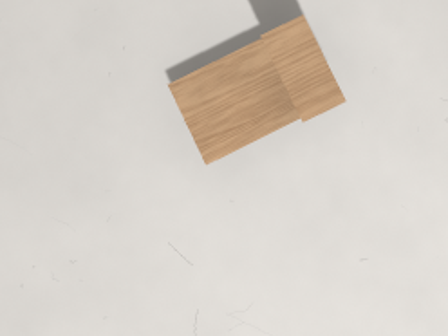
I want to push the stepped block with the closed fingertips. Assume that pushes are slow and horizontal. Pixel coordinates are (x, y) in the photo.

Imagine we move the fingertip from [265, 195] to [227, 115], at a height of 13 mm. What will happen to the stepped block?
It slides, and turns clockwise by about 35° (seen from above).
